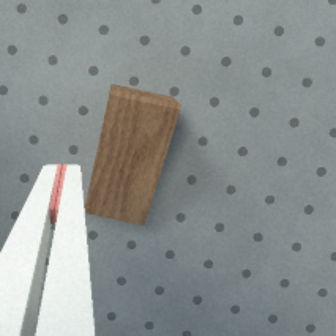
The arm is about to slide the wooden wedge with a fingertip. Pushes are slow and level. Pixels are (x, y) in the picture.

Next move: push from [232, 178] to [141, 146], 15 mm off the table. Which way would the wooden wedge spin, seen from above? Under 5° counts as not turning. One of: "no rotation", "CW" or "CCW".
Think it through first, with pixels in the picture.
In the picture, it goes mostly left.
The center of mass is at [132, 142].
The push's line passes through the center of mass.
Pushing left, through the center of mass, slides it with almost no turn.
Answer: no rotation
